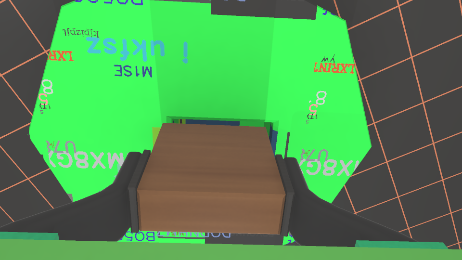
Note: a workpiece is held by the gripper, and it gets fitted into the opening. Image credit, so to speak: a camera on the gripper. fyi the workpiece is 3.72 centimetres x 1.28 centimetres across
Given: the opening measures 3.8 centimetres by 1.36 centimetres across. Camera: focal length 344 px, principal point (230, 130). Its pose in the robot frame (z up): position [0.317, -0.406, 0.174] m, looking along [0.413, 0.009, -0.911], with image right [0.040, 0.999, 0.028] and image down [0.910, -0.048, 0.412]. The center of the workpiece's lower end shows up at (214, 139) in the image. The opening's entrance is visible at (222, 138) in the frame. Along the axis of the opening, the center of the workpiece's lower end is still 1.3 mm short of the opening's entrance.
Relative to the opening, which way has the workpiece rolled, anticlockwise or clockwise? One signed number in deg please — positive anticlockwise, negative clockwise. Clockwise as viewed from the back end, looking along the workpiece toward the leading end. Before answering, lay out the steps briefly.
Across its leading end, its midline runs from (165, 138) to (261, 141)
Matched to the opening, that would run from (165, 138) to (261, 141)
So it's rolled about 0°
Answer: 0
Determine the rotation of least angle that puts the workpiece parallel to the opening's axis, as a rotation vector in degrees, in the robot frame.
[0, 0, 0]
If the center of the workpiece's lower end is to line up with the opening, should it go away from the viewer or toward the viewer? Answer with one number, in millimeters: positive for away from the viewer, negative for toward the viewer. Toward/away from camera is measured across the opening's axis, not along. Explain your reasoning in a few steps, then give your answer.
Leading end at (214, 139), opening at (222, 138)
Gap along the axis ≈ 1.3 mm
Pushed straight in, it lands at (214, 138)
Its miss has a component of 0.5 px toward the viewer
Scale that way ≈ 2.4 px/mm
Offset = 0.5 / 2.4 = 0.2 mm
Answer: 0.2
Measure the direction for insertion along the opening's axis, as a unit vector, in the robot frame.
[0.00, 0.00, -1.00]
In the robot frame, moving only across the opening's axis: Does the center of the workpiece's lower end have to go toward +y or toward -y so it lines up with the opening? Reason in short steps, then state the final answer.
Move to the right ≈ 3.0 mm, along [0.07, 1.00, 0.00]
Move away from the viewer ≈ 0.2 mm, along [1.00, -0.07, 0.00]
y: 3.0 × 1.0 + 0.2 × -0.07 = 3.0 mm
Answer: +y
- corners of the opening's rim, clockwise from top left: (170, 120), (274, 124), (270, 156), (171, 153)
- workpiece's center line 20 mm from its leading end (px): (212, 167)
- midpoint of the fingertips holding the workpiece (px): (212, 171)
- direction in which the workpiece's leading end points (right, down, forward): [-0.03, -0.41, 0.91]
